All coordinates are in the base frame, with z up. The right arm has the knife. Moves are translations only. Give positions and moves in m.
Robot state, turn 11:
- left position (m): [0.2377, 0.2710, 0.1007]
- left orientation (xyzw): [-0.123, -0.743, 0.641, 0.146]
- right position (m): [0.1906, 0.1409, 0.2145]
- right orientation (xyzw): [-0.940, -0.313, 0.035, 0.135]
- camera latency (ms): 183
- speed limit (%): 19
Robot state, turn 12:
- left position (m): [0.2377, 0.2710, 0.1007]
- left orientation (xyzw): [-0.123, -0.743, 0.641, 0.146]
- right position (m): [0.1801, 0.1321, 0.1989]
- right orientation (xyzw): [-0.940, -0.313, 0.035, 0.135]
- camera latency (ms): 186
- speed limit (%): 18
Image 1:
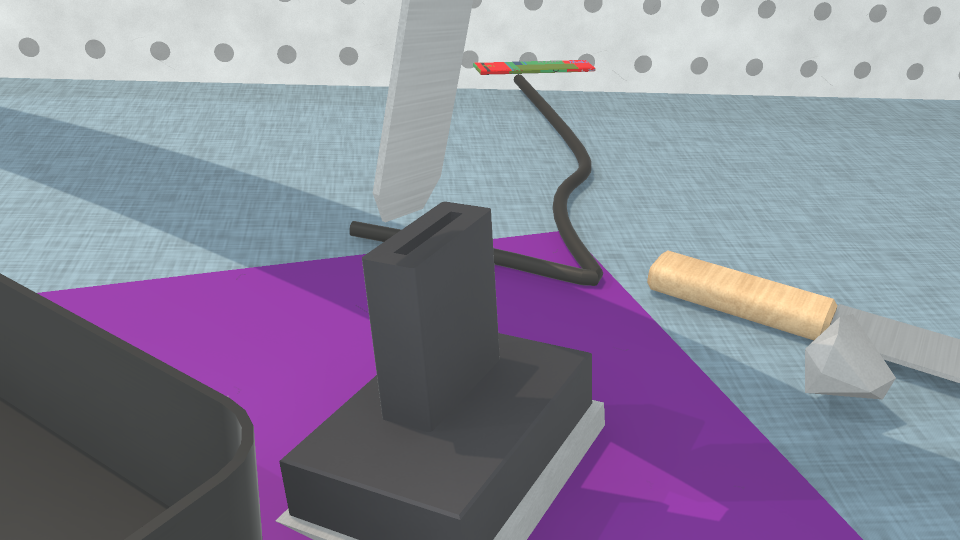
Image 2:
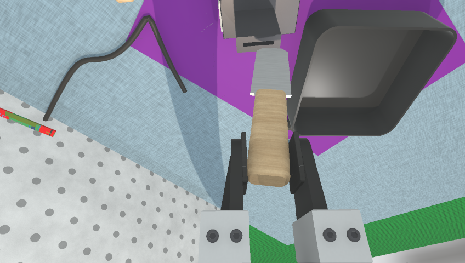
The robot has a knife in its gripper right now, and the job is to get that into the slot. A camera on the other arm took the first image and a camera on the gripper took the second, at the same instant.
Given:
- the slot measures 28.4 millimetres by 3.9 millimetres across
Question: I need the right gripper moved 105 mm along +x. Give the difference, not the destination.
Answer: [0.1050, 0.0000, 0.0000]

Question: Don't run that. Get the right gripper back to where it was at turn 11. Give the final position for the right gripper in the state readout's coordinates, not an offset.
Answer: [0.1906, 0.1409, 0.2145]

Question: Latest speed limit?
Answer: 18%
